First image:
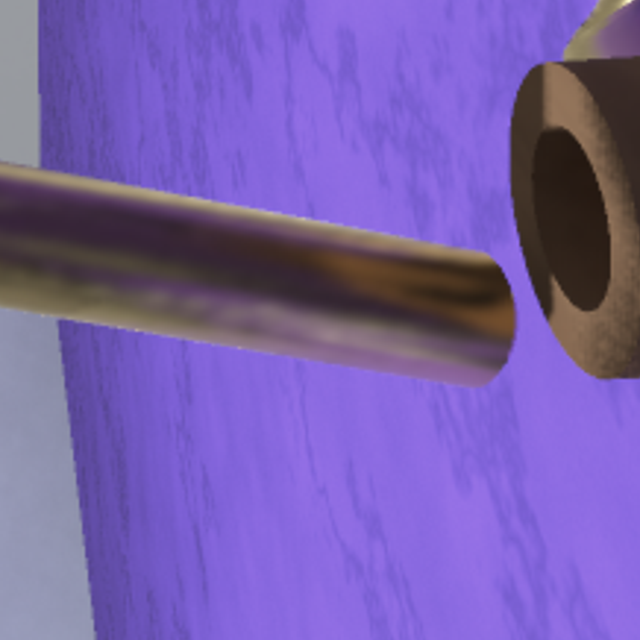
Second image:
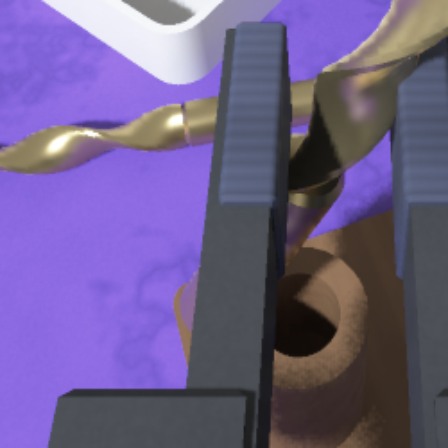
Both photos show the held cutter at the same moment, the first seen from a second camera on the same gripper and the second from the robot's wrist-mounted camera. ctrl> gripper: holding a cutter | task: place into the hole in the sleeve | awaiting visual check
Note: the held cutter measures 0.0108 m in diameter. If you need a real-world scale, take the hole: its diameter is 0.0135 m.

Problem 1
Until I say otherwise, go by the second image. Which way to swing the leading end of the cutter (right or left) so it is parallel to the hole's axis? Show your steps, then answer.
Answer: Leading end at x=211, y=309
50 mm back along its center line: x=321, y=148
If it were straight, that would be at x=169, y=145
The difference has a component of 149.6 px right
At about 8.15 px/mm, that's 149.6 / 8.15 = 18.4 mm
Its back end leans asin(18.4 / 50) = 22° that way, so its leading end points left
So: right
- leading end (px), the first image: x=483, y=320
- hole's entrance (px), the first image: x=569, y=216
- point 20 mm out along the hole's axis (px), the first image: x=295, y=232
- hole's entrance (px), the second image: x=299, y=314
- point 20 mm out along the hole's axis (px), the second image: x=295, y=260
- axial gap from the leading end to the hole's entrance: 3.7 mm
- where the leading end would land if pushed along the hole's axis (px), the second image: x=213, y=318
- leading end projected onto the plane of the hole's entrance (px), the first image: x=530, y=317
